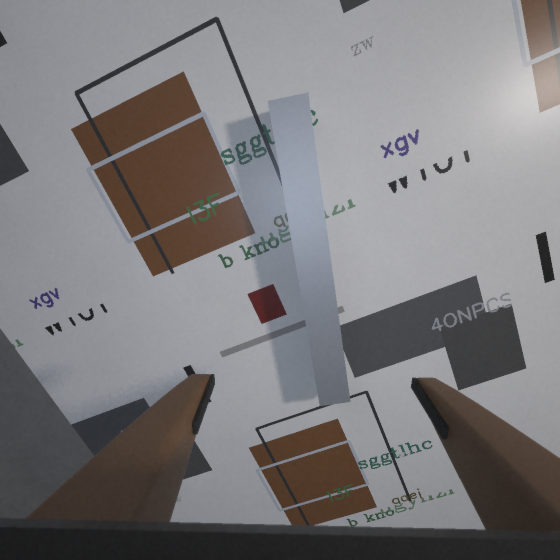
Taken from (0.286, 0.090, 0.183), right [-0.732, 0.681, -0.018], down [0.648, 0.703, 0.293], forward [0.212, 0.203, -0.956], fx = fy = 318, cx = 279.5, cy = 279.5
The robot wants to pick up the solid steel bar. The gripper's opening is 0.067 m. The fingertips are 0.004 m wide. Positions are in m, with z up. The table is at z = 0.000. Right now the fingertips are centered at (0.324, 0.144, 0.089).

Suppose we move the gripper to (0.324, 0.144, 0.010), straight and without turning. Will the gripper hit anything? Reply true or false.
false

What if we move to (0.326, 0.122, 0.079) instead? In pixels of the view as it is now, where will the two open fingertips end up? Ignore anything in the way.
(171, 325) and (357, 327)

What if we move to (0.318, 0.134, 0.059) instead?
(221, 313) and (380, 316)

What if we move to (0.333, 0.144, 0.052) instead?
(218, 343) and (364, 345)

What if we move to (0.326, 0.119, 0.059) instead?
(183, 300) and (342, 303)

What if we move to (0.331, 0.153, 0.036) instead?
(238, 337) and (369, 339)

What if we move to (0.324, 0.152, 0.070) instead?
(239, 363) and (405, 366)

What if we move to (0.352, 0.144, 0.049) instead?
(192, 363) and (330, 365)
